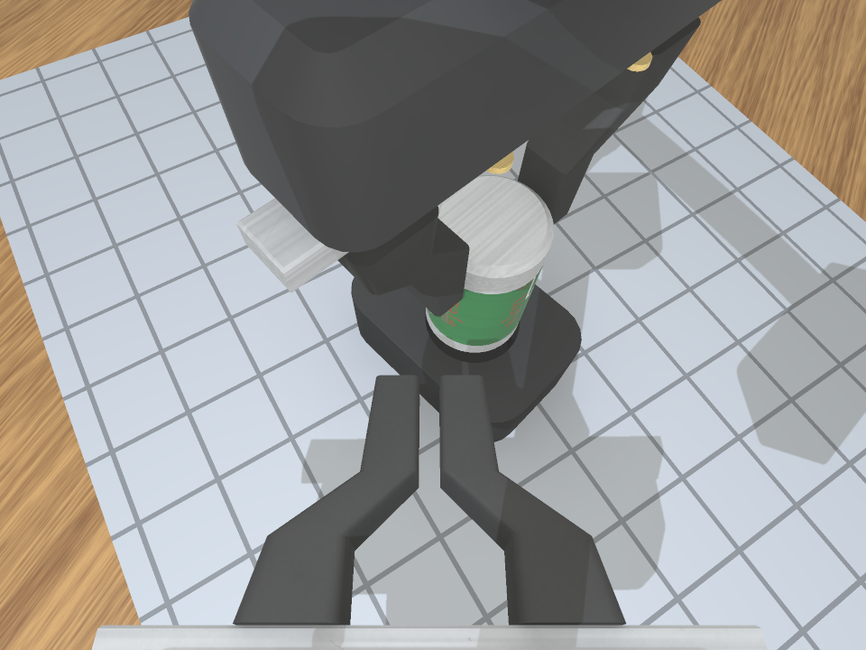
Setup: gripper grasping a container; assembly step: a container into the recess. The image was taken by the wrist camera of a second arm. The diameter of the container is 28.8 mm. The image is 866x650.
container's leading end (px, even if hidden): (471, 311)
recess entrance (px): (472, 318)
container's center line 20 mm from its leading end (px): (479, 279)
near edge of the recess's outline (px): (463, 361)
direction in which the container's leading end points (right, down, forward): [-0.03, 0.42, 0.91]
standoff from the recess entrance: 6.1 mm
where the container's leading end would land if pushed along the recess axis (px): (470, 320)
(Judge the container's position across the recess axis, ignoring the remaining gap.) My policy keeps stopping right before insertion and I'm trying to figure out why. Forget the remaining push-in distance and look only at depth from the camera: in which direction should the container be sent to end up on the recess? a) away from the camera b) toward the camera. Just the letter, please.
a
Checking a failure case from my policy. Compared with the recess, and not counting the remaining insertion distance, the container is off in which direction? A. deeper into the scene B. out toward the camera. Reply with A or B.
B
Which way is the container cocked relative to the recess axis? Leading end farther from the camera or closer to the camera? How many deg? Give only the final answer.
1° farther
